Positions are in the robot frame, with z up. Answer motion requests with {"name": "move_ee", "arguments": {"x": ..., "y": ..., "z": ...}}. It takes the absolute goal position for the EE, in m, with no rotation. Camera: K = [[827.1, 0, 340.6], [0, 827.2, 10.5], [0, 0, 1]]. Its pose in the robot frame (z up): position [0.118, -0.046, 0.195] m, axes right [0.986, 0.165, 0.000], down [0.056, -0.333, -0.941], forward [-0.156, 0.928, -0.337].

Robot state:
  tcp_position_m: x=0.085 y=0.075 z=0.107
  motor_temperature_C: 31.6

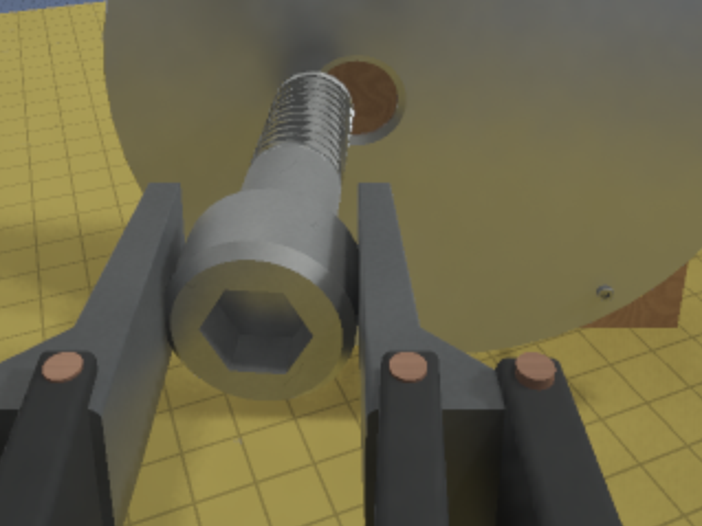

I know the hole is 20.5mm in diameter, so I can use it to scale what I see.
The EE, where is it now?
x=0.085 y=0.075 z=0.107
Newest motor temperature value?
31.6 C
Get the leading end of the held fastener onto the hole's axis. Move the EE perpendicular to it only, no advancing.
{"name": "move_ee", "arguments": {"x": 0.095, "y": 0.077, "z": 0.107}}
